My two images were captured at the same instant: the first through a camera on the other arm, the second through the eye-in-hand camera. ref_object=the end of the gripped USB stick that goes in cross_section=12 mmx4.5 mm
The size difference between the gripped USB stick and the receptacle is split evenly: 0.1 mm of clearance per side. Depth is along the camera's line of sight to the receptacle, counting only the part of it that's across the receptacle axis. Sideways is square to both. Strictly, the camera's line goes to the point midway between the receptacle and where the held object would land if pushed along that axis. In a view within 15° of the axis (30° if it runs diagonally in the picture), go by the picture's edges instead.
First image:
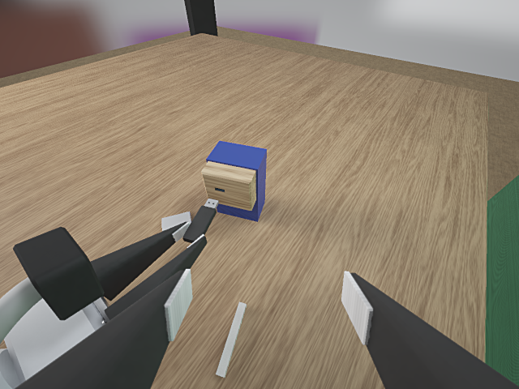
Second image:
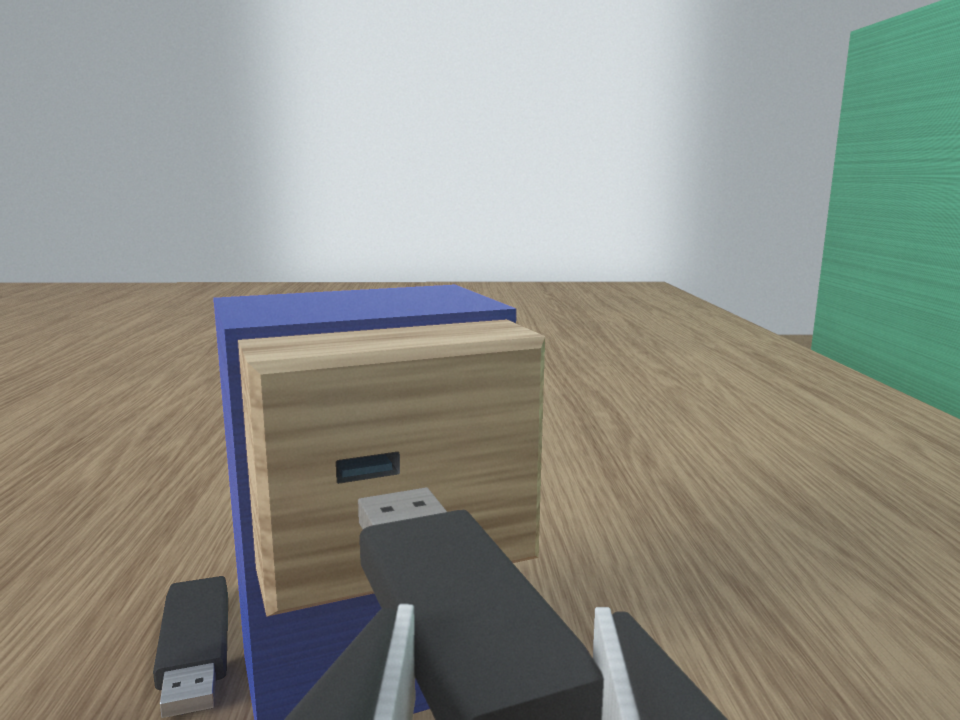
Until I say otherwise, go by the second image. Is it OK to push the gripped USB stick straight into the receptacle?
Yes. It's lined up and straight, so guide it straight in.

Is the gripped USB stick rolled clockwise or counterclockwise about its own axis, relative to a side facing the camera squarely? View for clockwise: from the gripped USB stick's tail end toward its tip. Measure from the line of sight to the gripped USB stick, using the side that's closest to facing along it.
Clockwise
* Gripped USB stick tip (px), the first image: (213, 200)
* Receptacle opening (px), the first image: (219, 189)
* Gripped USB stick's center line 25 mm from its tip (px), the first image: (203, 218)
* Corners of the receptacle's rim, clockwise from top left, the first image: (214, 187), (224, 189), (224, 192), (215, 190)
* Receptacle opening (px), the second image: (368, 467)
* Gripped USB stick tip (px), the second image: (393, 504)
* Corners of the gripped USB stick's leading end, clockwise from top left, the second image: (357, 498), (427, 486), (428, 511), (358, 523)
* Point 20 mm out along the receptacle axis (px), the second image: (398, 512)
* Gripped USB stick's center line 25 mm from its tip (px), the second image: (444, 581)
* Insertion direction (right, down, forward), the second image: [-0.39, -0.23, 0.89]
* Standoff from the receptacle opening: 17.0 mm
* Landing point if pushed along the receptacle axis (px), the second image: (368, 467)
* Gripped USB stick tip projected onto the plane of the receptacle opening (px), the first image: (219, 189)
